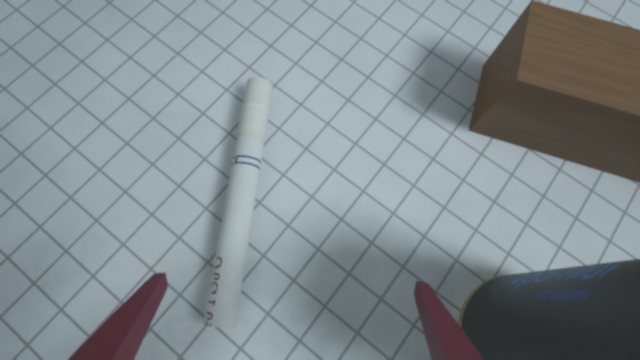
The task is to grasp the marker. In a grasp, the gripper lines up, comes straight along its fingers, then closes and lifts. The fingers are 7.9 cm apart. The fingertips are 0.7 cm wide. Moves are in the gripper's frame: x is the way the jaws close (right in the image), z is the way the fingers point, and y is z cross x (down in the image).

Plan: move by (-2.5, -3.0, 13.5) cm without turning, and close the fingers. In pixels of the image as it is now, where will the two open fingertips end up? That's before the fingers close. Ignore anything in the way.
(199, 84) and (330, 90)

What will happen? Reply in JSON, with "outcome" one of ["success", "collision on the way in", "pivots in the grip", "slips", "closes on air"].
{"outcome": "success"}
